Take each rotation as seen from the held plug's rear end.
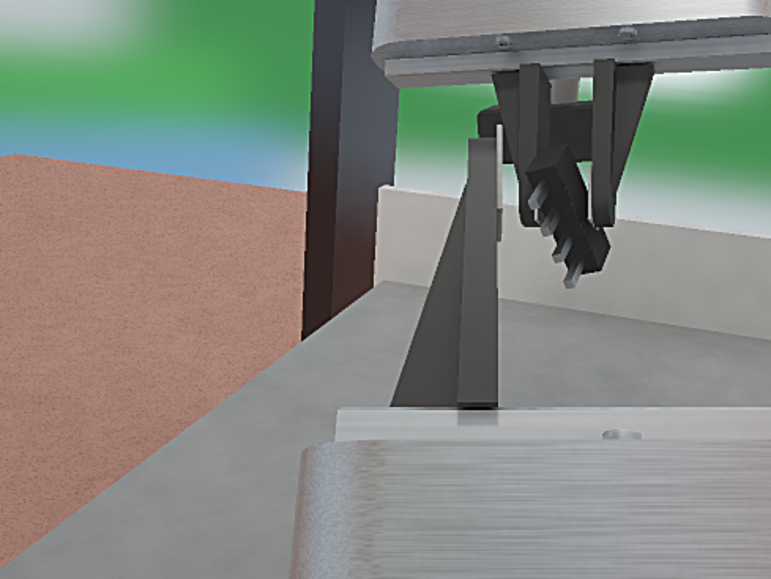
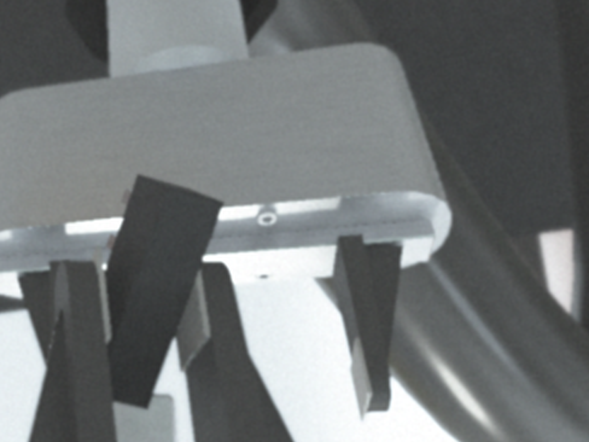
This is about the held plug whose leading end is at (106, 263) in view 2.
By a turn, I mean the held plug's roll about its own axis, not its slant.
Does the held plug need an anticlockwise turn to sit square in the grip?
yes
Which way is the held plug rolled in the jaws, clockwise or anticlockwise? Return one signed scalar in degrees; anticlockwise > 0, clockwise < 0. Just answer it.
-16
